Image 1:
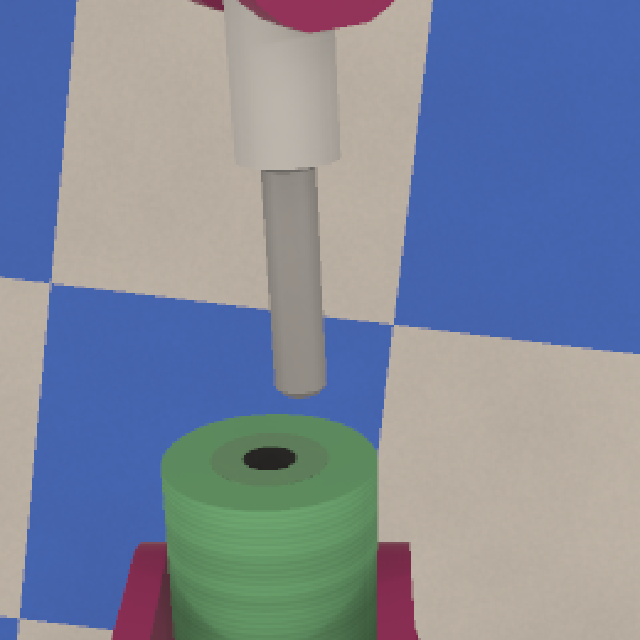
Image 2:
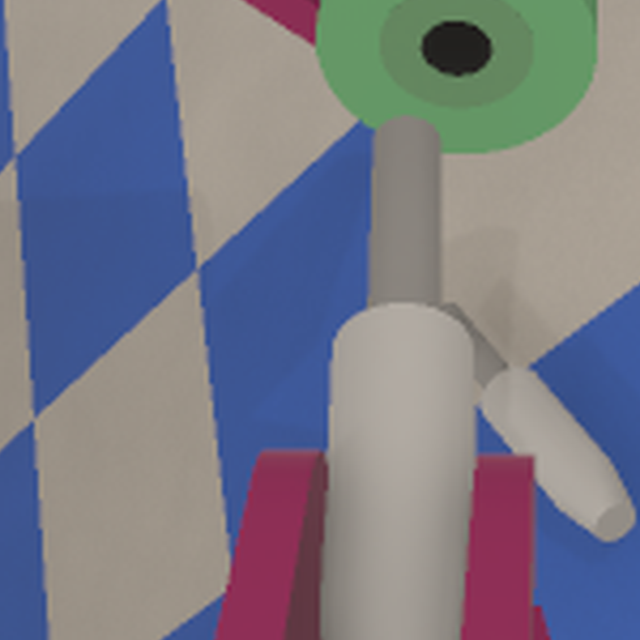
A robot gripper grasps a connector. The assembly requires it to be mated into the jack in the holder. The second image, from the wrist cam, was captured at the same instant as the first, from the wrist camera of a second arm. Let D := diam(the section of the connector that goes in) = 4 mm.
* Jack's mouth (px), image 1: (269, 458)
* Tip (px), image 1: (301, 391)
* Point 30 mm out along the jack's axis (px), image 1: (255, 79)
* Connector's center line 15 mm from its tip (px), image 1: (290, 200)
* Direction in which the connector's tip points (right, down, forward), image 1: [0.03, 0.93, 0.38]
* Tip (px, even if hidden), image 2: (407, 135)
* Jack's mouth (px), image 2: (456, 48)
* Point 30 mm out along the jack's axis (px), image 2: (425, 410)
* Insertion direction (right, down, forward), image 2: [0.00, -0.69, 0.72]
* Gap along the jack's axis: 6.5 mm
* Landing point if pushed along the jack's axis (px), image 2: (414, 66)
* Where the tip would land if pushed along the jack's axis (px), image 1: (303, 466)

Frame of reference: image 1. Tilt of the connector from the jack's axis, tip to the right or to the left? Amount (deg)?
2° right

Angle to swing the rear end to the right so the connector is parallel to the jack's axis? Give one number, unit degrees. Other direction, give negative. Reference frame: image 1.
2

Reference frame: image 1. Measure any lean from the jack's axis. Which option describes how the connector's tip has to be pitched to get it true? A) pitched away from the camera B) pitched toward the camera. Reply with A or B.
A

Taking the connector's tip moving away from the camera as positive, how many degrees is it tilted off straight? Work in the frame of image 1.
-3°

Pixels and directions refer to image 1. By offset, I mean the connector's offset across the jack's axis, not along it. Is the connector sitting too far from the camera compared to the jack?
No

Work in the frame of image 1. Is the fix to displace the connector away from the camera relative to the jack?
Yes

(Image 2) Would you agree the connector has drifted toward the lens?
No

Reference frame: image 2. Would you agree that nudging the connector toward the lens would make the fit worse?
No
